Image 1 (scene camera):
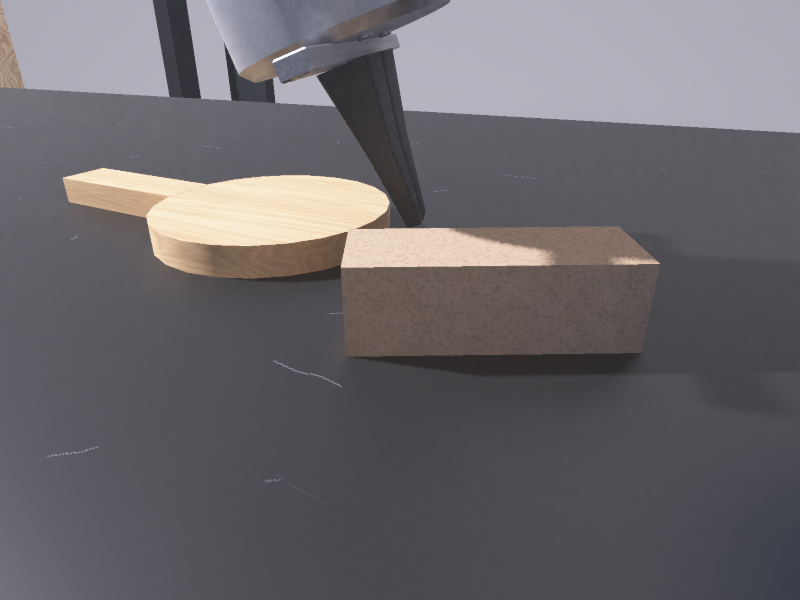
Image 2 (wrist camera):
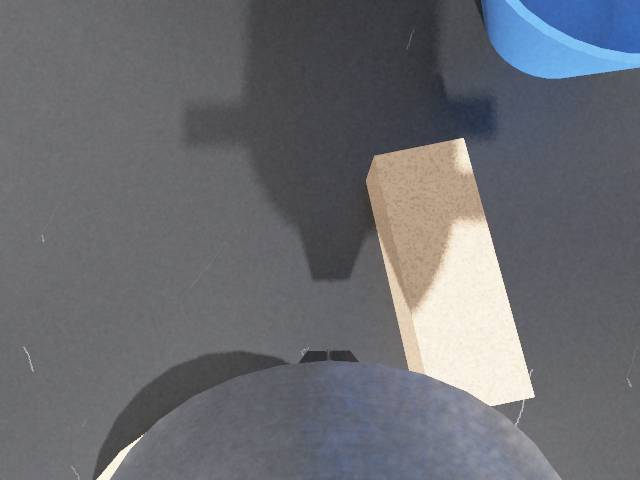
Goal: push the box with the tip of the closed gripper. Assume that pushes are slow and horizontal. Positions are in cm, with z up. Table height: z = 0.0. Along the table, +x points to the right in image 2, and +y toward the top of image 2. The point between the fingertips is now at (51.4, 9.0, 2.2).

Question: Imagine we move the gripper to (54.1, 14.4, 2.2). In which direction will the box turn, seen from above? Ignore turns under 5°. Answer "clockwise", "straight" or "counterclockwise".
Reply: clockwise
